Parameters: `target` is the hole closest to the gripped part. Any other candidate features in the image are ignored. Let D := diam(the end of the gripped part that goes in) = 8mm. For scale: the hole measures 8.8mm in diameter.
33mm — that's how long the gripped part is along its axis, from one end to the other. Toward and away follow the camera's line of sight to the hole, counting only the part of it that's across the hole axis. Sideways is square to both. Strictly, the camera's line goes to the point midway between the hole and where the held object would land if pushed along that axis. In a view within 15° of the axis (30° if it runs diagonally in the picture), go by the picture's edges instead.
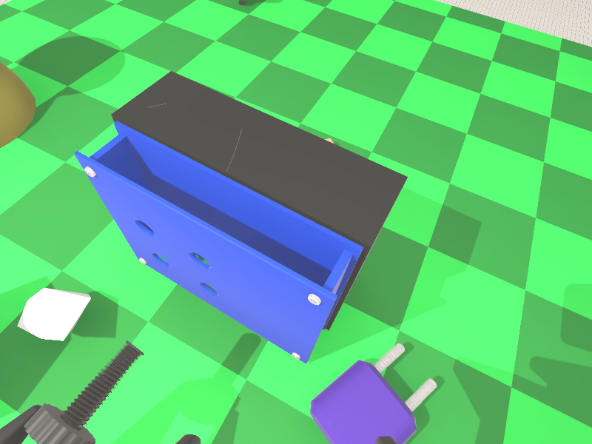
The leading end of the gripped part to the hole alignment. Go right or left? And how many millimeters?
Left, 1.8 mm
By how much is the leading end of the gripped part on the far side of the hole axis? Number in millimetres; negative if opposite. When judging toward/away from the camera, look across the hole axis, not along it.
3.3
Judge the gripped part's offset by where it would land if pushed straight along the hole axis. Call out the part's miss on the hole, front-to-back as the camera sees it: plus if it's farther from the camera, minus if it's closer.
+3.3 mm
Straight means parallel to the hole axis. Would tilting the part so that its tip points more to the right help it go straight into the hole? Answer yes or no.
no
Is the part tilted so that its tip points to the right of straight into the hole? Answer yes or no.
yes
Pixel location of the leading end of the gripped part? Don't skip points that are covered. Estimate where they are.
(135, 347)
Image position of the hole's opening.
(200, 260)
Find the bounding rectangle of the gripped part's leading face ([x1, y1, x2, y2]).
[126, 340, 144, 354]
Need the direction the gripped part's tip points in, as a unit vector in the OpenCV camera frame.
[0.53, -0.68, 0.50]
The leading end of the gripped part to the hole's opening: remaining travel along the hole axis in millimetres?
35.8 mm
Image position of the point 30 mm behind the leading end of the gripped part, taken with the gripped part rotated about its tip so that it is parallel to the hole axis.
(61, 437)
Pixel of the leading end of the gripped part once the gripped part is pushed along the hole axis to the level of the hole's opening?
(202, 265)
